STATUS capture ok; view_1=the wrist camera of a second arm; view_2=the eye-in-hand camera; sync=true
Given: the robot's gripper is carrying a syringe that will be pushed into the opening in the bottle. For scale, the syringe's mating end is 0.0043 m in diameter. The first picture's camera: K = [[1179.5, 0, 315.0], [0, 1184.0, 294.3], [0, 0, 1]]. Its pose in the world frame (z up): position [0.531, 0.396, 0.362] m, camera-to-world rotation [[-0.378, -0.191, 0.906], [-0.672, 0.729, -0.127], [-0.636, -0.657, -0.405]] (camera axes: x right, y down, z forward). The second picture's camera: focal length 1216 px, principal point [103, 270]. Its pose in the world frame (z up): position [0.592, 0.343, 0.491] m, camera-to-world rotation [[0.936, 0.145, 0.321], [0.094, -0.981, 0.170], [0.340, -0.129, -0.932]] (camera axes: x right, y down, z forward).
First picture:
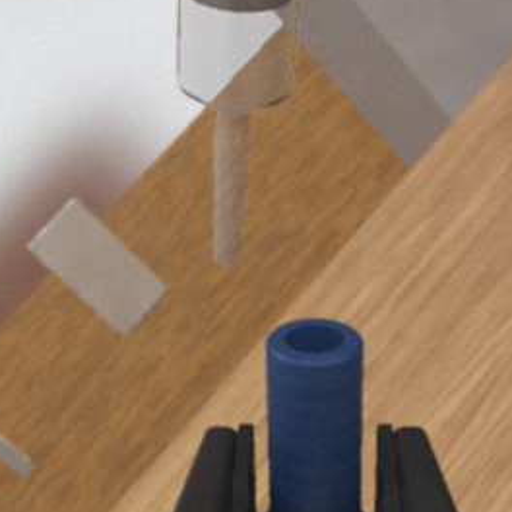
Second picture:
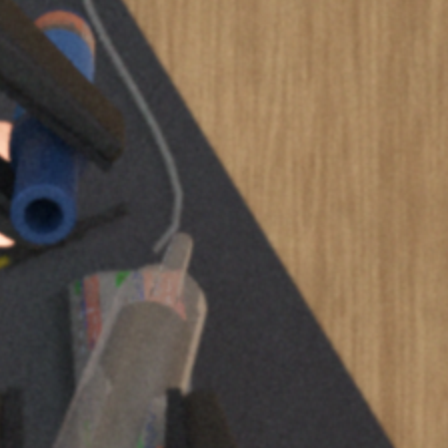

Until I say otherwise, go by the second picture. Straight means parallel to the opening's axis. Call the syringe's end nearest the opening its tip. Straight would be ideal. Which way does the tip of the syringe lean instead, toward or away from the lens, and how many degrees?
Away from the lens, 3°
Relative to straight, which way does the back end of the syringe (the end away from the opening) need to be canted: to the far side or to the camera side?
Far side
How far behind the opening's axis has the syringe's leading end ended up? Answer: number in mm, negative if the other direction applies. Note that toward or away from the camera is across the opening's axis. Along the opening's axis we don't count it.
5.1
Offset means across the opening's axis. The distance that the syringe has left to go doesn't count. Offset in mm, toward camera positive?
-5.1 mm
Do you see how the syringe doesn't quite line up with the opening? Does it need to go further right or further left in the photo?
It needs to go further left.
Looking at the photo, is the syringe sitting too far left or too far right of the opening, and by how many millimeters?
Too far right, 22.1 mm
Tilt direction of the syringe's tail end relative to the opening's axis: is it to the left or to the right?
left
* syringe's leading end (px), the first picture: [227, 258]
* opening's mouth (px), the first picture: [314, 338]
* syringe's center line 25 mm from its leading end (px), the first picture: [235, 69]
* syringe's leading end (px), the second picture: [181, 242]
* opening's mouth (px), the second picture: [43, 215]
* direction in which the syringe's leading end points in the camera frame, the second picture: [0.19, -0.41, 0.89]
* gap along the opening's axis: 0.5 mm
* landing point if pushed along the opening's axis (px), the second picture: [181, 241]
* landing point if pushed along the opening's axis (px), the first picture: [227, 262]
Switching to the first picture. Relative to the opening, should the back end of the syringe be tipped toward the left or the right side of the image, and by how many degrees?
Toward the left side, 4 degrees
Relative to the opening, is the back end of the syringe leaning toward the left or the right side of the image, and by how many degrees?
Toward the right side, 4 degrees
